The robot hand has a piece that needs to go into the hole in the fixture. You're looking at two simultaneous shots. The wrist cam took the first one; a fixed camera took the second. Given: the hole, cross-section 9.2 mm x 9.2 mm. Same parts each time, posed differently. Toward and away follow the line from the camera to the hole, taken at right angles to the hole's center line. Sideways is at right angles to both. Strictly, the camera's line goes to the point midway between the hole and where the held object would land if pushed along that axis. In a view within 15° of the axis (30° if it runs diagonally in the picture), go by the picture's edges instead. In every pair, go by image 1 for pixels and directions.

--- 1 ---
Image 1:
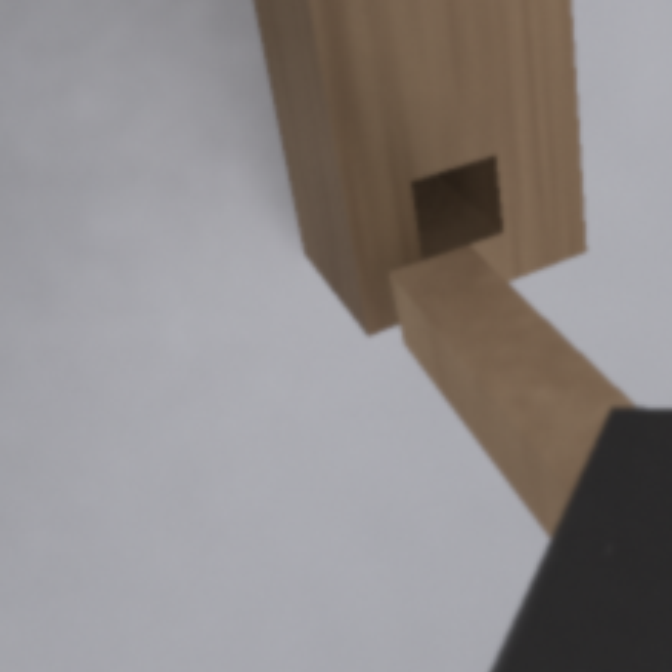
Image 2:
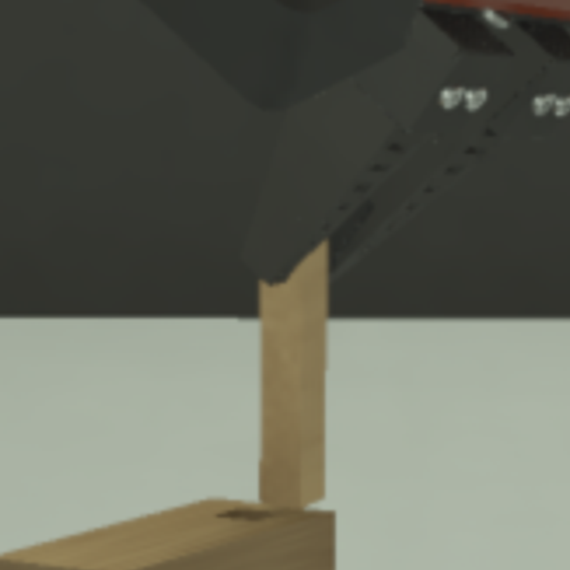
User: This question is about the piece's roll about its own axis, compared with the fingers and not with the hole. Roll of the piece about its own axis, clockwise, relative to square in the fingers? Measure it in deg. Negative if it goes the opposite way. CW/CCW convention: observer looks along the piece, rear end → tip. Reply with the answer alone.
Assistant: 0
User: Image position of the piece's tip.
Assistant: [436, 294]
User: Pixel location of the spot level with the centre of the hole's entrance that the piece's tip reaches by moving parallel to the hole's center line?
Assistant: [429, 286]
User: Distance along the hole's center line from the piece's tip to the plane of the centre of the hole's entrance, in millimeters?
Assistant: 1.7 mm

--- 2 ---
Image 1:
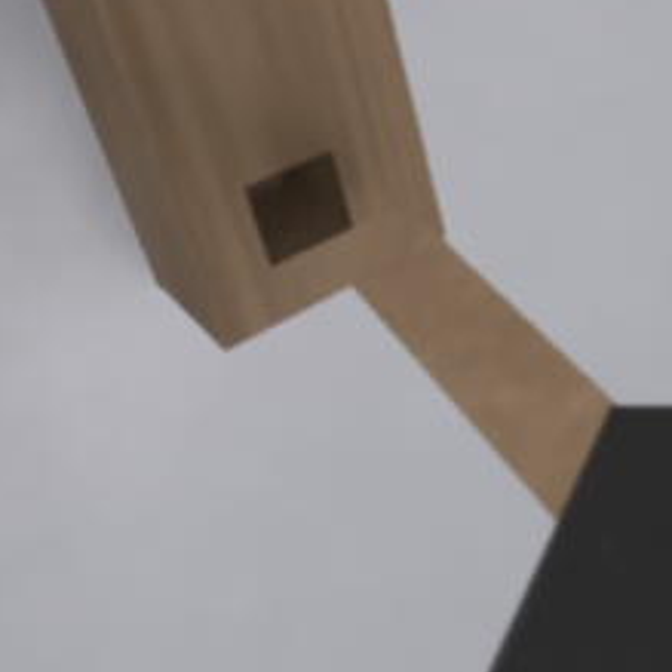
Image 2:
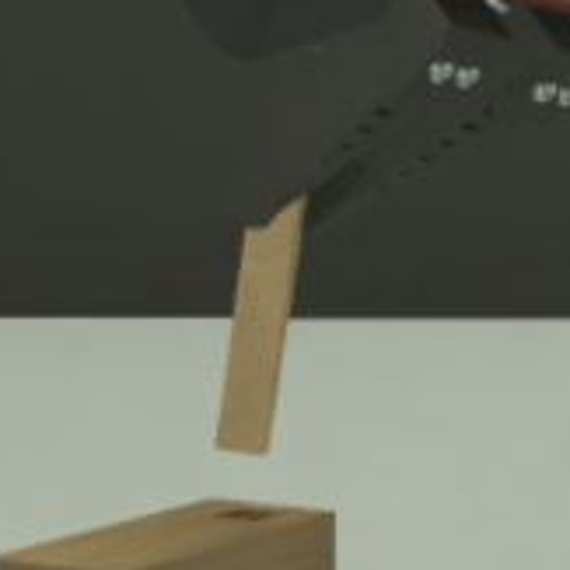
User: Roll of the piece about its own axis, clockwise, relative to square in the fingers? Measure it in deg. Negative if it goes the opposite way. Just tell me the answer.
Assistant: -26
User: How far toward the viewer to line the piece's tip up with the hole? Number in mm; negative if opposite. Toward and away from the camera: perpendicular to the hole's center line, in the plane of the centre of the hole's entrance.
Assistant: 3.3
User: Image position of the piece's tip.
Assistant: [384, 250]
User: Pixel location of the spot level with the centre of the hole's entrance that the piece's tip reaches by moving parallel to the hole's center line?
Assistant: [331, 215]
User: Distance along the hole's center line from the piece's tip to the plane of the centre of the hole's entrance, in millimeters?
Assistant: 10.9 mm

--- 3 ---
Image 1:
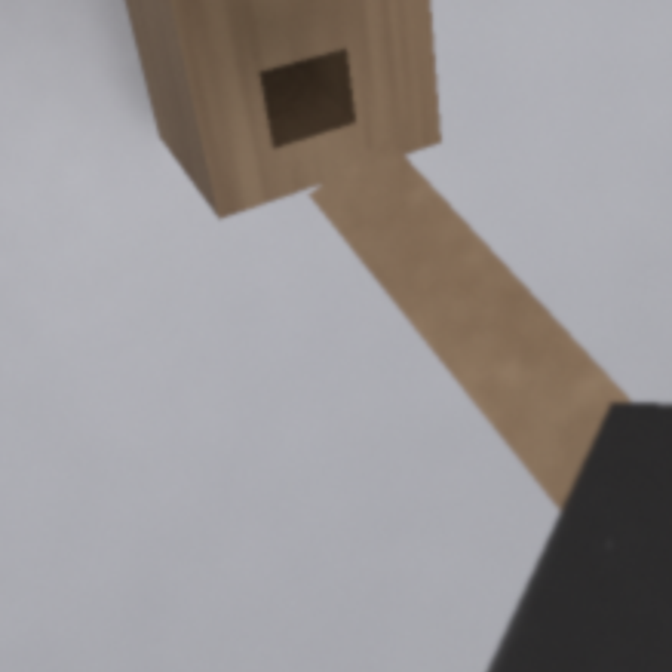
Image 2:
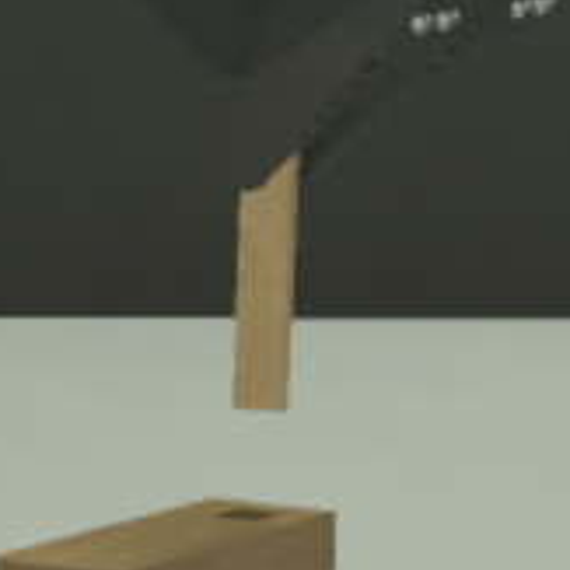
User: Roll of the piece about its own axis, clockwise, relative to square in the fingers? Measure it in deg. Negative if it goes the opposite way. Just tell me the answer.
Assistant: -23
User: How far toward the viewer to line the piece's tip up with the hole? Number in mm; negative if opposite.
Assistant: -1.3
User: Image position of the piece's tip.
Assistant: [367, 192]
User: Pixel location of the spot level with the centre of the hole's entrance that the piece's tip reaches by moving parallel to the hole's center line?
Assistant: [285, 105]
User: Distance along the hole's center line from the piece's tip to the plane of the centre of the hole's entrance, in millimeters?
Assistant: 18.9 mm

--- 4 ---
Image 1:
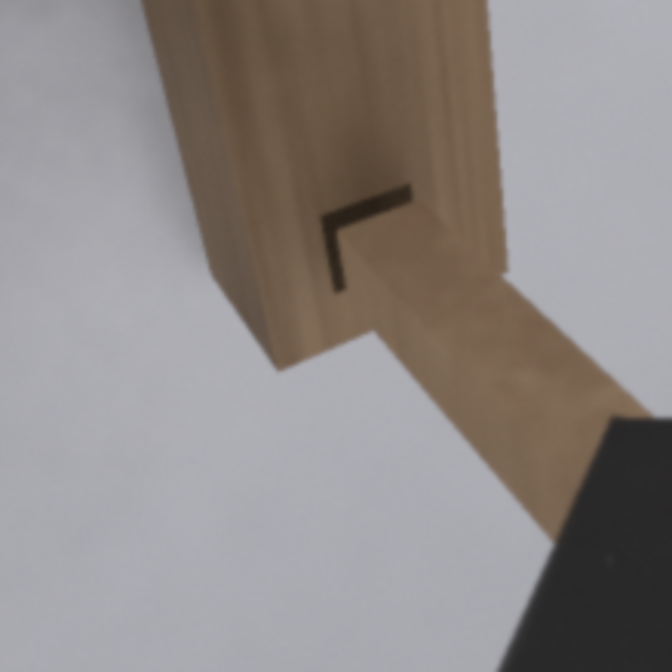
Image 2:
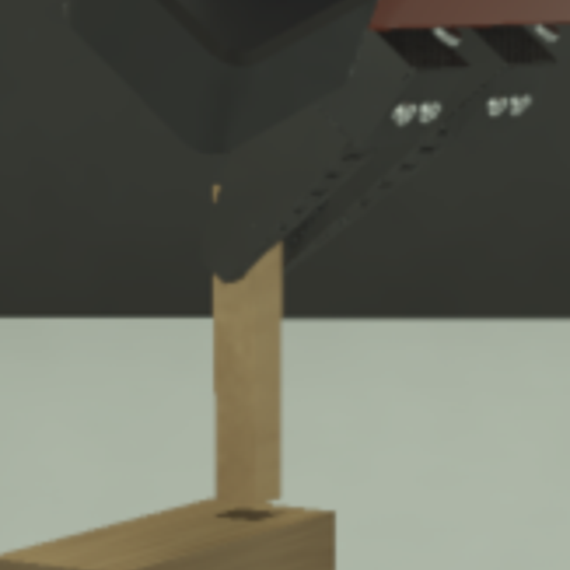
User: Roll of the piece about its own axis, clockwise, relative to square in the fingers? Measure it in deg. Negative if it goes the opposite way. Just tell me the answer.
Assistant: 0
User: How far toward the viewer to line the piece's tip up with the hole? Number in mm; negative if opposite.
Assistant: 0.0
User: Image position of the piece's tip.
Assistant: [384, 250]
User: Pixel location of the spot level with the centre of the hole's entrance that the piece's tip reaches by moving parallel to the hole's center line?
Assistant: [372, 238]
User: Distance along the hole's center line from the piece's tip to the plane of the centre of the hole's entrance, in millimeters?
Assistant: 2.6 mm

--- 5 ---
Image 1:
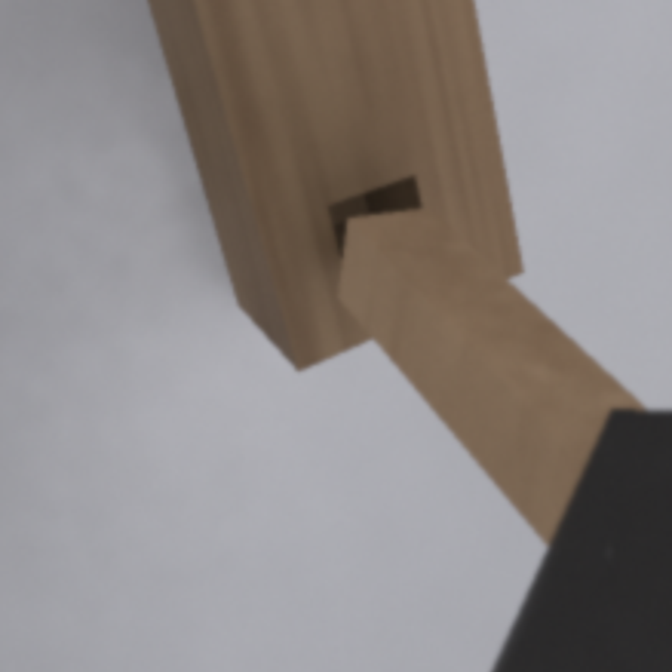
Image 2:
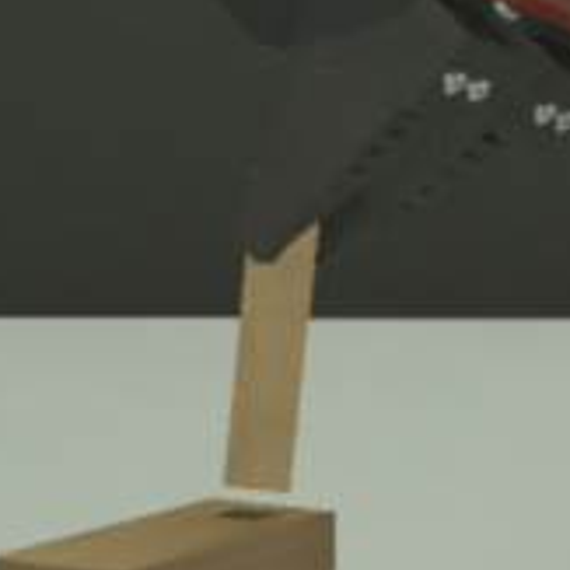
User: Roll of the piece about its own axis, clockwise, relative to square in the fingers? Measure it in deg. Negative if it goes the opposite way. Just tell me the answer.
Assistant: 15
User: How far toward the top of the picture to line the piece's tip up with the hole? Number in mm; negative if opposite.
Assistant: 0.3
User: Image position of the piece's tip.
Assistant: [384, 251]
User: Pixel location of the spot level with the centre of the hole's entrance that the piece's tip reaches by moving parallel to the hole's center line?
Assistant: [365, 238]
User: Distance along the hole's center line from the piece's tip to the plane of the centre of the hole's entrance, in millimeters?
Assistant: 4.5 mm
